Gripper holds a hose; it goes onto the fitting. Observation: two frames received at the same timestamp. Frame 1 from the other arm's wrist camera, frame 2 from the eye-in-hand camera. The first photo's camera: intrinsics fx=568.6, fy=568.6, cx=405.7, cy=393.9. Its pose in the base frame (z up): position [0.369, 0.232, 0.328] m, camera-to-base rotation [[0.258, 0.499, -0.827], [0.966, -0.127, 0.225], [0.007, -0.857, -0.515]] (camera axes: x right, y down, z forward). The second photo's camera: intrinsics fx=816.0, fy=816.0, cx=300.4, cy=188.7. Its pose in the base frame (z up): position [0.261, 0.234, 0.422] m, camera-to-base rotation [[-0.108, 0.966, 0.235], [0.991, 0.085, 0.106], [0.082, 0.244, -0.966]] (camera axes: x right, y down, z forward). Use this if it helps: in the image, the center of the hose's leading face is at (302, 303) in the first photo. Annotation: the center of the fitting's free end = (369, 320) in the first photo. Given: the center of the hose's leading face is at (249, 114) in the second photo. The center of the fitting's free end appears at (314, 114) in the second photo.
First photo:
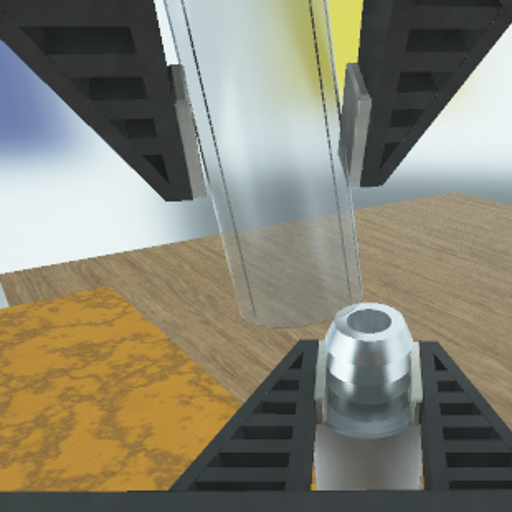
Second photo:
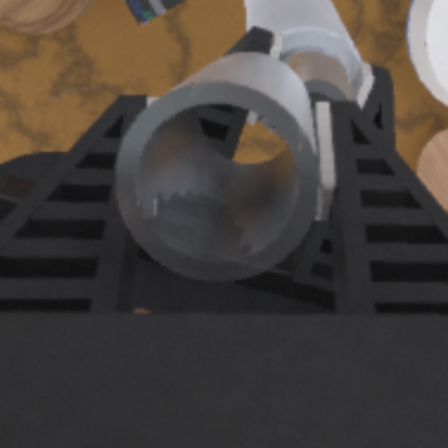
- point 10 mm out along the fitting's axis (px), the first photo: (369, 267)
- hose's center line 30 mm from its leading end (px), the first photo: (264, 94)
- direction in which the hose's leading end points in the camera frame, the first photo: [0.08, 0.85, 0.52]
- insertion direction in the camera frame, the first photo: [-0.05, 0.77, 0.64]
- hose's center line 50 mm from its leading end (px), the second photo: (218, 180)
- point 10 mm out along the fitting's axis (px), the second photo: (319, 135)
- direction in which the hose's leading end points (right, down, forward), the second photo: [0.00, -0.22, 0.98]
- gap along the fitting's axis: 4.4 mm
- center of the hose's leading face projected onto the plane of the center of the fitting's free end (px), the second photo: (248, 106)
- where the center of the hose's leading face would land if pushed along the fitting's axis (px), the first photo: (304, 326)

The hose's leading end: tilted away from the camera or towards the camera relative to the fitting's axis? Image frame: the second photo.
away

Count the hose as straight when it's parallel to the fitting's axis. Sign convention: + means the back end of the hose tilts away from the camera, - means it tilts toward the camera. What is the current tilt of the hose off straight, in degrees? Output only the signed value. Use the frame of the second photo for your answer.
-11

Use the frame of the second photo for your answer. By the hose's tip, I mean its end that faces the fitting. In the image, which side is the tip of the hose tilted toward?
Right

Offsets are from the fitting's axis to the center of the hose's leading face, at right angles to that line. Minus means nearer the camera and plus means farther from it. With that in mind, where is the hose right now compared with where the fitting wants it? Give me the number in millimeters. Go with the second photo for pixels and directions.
-3.0 mm

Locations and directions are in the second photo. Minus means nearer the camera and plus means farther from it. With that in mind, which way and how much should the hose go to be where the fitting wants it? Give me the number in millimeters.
+3.0 mm
